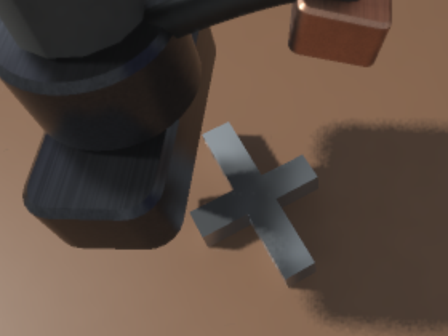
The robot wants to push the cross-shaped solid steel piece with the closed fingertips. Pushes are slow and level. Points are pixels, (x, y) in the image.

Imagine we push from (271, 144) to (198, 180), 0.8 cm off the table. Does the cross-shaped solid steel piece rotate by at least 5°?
Yes.
